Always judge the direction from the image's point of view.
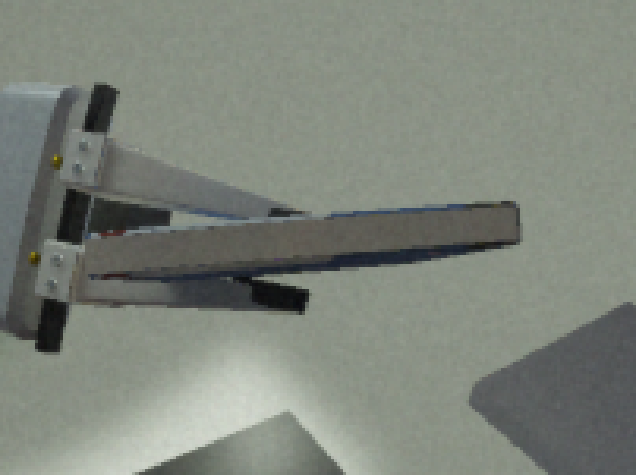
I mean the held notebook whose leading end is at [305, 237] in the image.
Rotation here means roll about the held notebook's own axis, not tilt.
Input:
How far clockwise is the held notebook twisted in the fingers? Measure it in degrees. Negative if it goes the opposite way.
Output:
-16.9
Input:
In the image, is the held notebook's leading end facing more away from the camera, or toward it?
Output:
toward
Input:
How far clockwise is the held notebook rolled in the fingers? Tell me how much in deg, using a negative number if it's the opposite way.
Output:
-16.9
